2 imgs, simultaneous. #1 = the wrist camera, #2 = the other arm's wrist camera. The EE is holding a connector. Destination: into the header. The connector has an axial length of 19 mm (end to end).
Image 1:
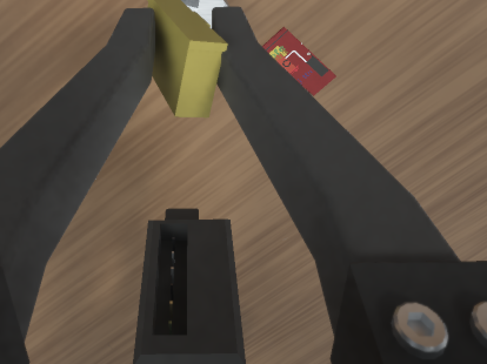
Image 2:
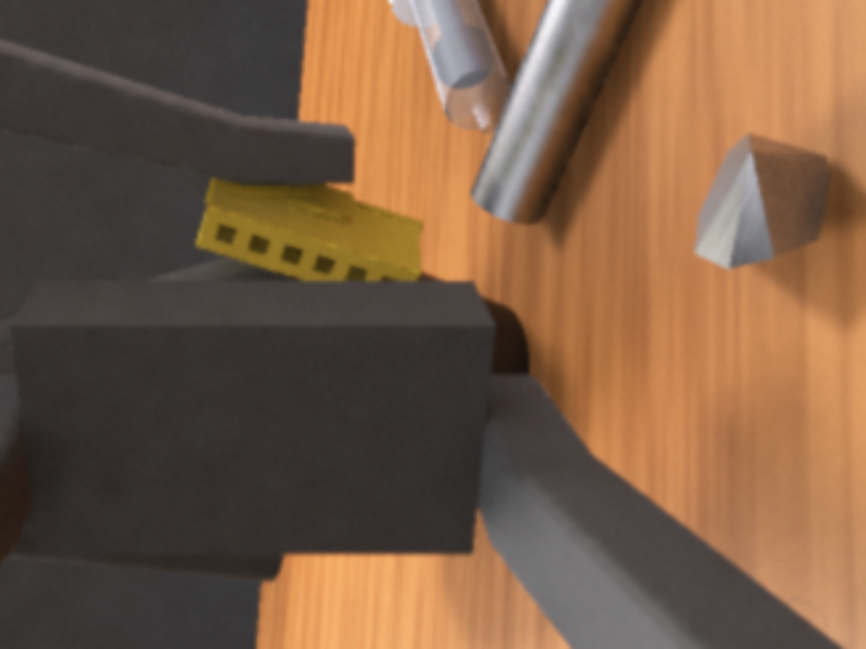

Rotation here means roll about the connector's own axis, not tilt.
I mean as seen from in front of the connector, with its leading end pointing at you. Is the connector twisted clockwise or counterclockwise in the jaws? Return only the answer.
clockwise

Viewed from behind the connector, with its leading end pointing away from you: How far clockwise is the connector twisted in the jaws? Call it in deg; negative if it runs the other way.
-17.8
